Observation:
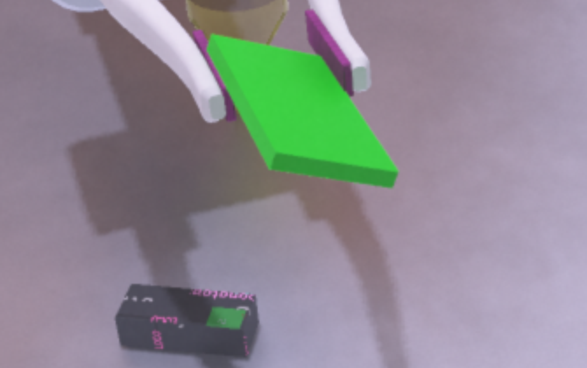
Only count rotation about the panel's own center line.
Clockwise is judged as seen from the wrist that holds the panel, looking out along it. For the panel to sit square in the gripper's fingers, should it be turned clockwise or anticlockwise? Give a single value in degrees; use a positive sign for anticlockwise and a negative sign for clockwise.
-24
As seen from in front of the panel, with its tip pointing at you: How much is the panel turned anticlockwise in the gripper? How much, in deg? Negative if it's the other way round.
-24
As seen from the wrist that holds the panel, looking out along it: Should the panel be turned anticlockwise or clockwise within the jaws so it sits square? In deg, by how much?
24 degrees clockwise
